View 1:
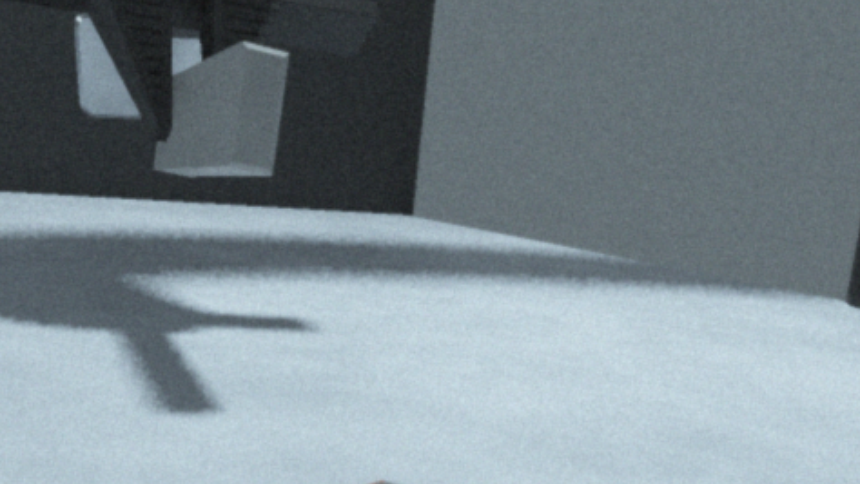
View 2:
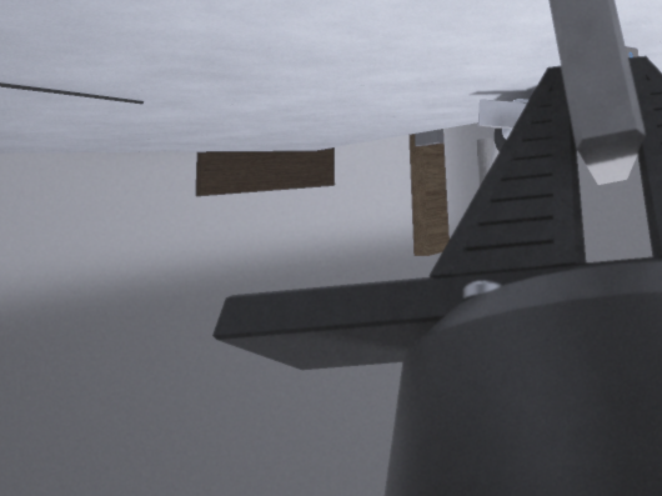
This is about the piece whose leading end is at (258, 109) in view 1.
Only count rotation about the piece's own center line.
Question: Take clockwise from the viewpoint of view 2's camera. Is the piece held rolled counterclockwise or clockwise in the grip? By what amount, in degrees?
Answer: counterclockwise, 5°
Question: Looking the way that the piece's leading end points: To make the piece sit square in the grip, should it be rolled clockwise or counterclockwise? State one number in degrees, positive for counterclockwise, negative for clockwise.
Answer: -5
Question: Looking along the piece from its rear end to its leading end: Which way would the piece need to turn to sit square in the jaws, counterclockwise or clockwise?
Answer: clockwise
